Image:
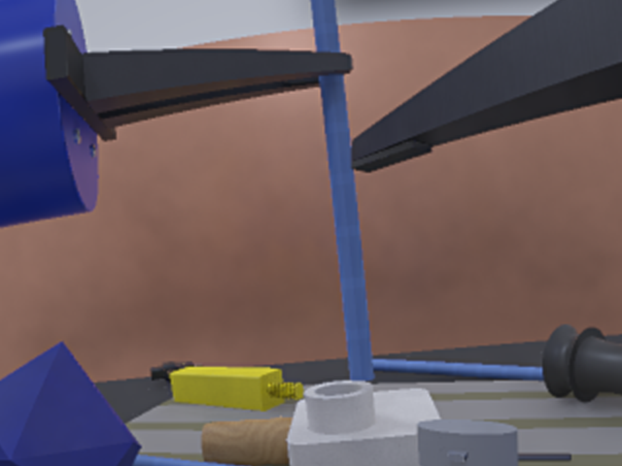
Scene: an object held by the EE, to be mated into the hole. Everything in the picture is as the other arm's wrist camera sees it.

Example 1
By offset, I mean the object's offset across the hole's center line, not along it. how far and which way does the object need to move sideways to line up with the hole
9 mm left
